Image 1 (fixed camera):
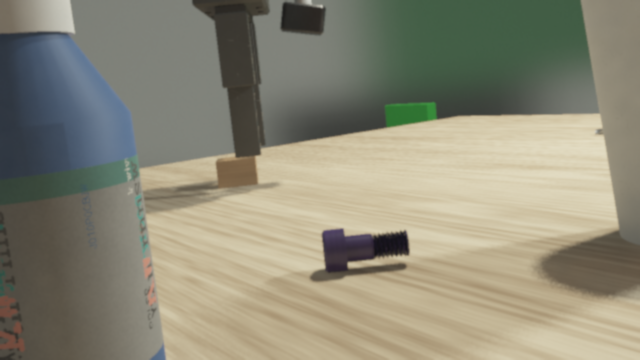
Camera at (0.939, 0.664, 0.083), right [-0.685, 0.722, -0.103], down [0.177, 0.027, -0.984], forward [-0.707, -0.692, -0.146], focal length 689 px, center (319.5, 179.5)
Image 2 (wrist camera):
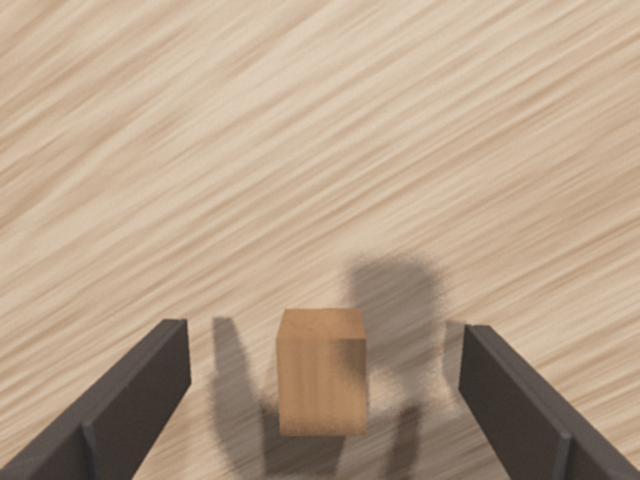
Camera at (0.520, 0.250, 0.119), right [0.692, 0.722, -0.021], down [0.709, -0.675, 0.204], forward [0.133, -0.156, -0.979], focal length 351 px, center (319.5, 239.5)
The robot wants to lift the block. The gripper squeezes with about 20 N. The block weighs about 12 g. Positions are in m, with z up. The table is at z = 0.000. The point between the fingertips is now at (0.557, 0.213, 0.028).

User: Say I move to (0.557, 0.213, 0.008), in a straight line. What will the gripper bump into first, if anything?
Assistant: Nothing

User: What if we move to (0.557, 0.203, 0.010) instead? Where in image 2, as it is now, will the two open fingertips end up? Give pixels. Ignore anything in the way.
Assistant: (189, 344) and (416, 349)
